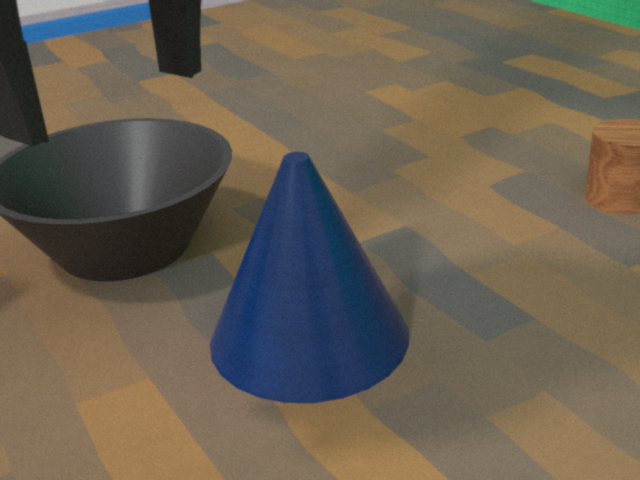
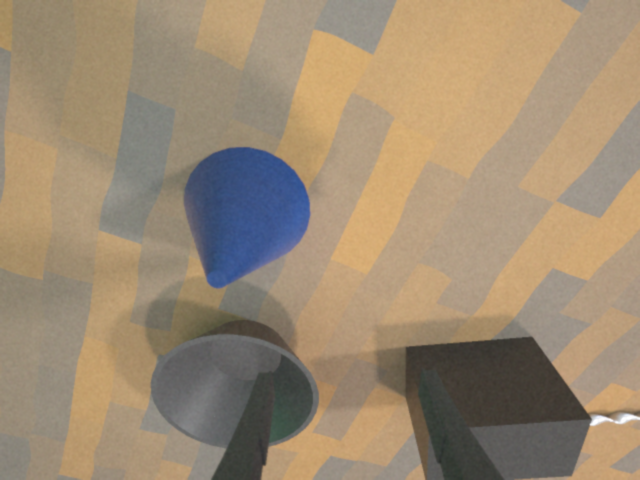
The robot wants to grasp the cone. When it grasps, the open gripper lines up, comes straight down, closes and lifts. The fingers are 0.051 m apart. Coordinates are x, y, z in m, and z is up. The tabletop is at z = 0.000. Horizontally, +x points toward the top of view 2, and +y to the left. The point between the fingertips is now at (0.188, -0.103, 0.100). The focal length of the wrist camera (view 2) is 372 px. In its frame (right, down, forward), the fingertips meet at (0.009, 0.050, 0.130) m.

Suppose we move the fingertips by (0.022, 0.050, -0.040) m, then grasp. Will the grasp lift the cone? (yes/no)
yes

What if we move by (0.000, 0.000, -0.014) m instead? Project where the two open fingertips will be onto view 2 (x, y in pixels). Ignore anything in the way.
(277, 353) and (411, 351)

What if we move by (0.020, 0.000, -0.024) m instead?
(277, 295) and (411, 292)

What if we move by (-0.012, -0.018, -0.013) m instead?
(323, 377) and (452, 376)

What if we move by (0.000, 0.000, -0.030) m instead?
(281, 326) and (402, 324)
